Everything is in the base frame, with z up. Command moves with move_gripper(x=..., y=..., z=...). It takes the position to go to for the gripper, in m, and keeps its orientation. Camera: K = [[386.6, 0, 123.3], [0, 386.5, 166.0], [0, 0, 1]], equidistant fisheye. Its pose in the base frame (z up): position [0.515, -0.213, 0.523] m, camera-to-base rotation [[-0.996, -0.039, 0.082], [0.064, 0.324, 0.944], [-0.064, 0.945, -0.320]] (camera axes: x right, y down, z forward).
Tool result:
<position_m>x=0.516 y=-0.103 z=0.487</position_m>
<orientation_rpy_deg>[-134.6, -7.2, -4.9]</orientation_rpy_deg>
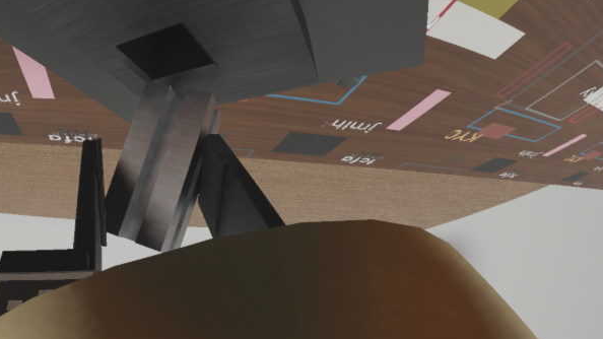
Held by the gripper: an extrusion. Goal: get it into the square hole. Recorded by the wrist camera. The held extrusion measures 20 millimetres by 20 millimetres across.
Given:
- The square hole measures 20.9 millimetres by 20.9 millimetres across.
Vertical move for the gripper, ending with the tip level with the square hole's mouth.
move_gripper(x=0.516, y=-0.103, z=0.481)
